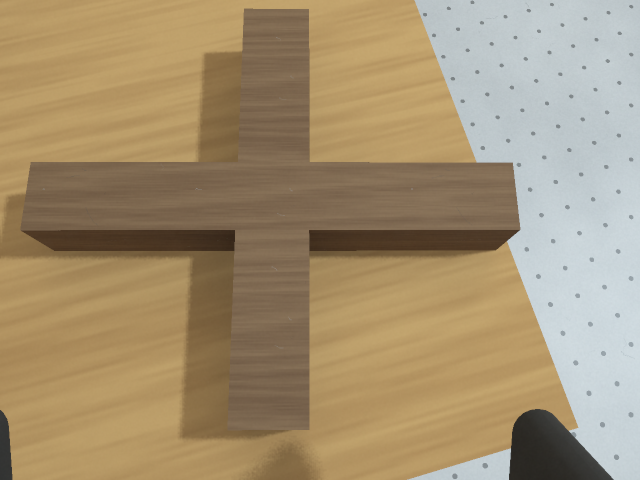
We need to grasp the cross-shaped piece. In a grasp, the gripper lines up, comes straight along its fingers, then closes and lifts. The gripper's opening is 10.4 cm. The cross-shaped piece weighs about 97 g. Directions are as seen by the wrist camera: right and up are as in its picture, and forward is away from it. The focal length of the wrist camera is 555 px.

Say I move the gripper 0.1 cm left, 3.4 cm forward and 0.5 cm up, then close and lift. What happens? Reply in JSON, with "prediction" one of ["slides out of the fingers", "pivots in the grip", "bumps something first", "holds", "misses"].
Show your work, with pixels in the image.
Open fingertips: (79, 386) and (461, 390)
Their height above the table: 3.6 cm
Way in: clear.
Between the pads: nothing. They close 0.7 cm short of it.
Answer: {"prediction": "misses"}
